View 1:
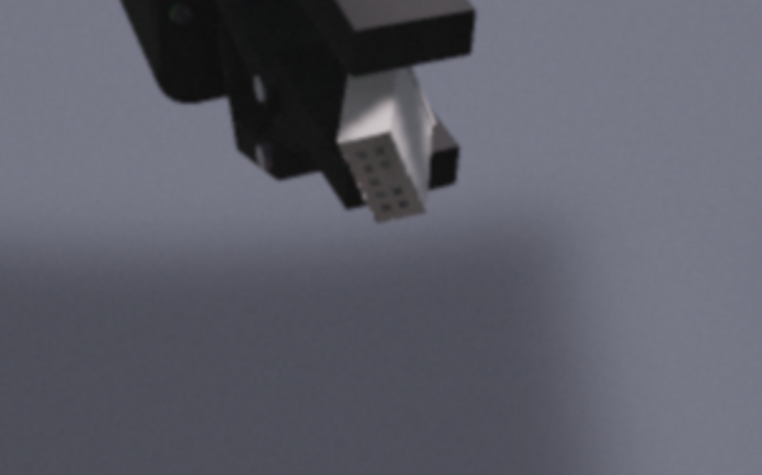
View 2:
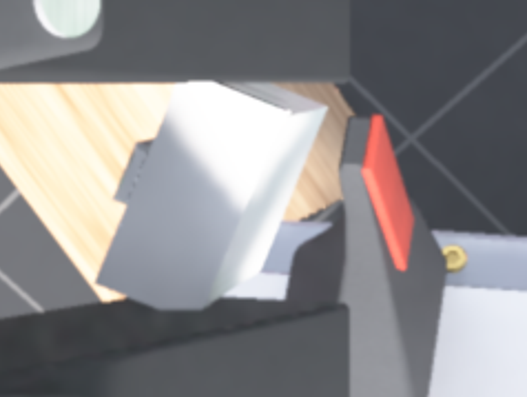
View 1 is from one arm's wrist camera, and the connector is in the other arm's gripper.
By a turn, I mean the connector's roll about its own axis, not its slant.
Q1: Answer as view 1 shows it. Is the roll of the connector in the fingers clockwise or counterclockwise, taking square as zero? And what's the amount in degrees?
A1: counterclockwise, 22°

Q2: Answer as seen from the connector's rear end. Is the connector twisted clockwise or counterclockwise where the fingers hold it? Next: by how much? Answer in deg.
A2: clockwise, 22°

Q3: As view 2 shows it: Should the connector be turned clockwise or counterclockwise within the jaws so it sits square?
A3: counterclockwise
